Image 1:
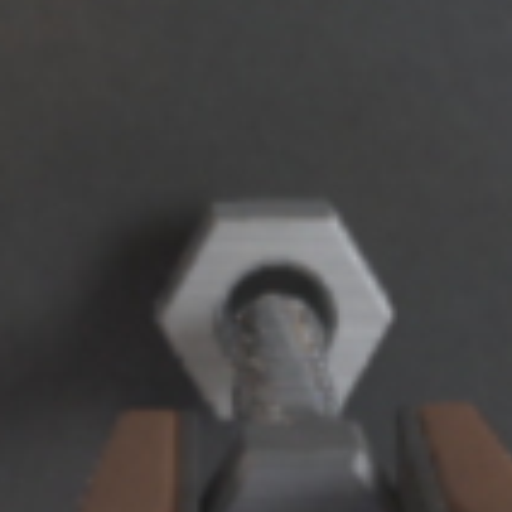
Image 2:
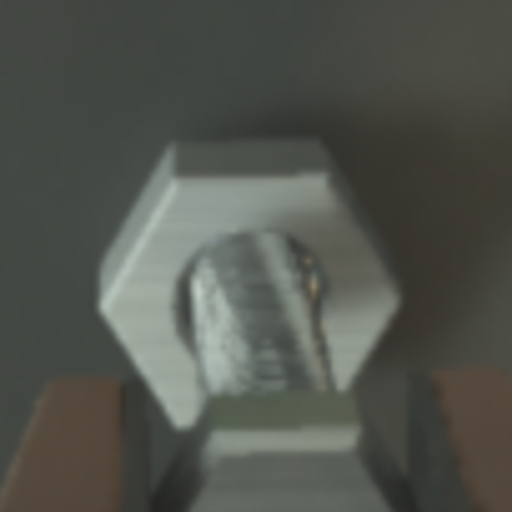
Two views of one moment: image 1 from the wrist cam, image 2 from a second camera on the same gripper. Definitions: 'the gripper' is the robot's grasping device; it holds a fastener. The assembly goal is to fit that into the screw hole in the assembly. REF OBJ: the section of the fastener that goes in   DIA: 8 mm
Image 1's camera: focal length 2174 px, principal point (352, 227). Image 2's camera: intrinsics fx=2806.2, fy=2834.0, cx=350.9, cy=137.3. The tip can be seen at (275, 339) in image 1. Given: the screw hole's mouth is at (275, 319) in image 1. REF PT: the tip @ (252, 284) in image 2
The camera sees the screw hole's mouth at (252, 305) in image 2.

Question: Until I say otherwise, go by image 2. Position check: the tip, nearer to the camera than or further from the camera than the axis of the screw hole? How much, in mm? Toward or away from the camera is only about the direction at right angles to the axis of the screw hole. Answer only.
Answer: nearer, 2 mm
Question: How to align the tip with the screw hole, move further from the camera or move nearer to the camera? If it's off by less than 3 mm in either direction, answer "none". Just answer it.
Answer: none
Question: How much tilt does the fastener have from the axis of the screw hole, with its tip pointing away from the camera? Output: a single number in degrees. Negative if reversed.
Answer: 3
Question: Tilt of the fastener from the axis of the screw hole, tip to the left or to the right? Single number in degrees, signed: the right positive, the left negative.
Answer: 0
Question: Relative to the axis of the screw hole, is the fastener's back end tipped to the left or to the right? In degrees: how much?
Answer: 0°
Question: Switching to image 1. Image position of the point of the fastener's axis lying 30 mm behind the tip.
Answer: (292, 460)
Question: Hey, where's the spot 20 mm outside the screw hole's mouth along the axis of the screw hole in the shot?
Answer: (285, 379)
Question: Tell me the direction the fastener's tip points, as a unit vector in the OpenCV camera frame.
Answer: [-0.07, -0.24, 0.97]
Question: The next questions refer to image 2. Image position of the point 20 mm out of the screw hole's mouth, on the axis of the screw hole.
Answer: (265, 424)
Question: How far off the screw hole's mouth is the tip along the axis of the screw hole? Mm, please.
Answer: 0 mm
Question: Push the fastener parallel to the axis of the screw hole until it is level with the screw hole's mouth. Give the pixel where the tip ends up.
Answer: (252, 282)
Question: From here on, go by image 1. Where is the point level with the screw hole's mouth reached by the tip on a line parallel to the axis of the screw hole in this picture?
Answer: (275, 338)
